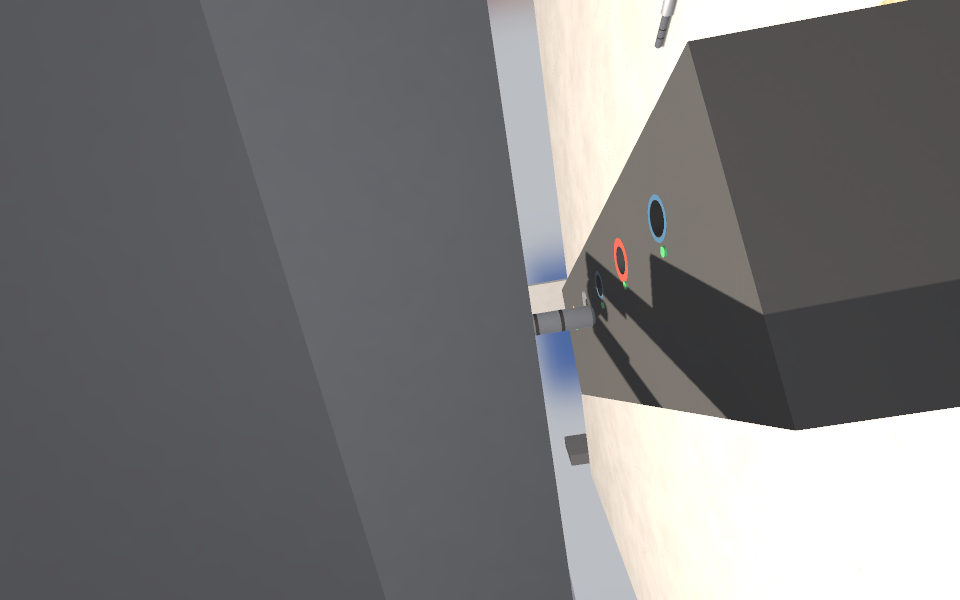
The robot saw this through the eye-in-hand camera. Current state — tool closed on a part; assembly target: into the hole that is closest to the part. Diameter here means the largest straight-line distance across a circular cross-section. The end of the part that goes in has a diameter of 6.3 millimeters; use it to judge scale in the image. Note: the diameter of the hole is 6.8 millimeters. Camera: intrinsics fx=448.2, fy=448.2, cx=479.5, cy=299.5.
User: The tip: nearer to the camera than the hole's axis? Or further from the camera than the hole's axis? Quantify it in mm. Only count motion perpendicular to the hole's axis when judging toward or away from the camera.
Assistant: nearer, 3.2 mm

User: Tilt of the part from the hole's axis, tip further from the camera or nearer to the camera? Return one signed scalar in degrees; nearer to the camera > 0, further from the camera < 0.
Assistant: 0
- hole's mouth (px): (599, 285)
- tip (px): (593, 315)
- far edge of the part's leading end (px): (592, 315)
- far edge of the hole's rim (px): (596, 285)
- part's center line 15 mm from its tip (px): (542, 323)
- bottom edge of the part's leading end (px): (594, 322)
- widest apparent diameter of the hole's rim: 22 px
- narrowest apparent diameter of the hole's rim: 5 px
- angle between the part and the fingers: 90°
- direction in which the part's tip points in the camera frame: [0.99, -0.16, -0.05]
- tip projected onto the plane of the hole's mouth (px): (606, 313)
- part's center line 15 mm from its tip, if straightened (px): (542, 323)
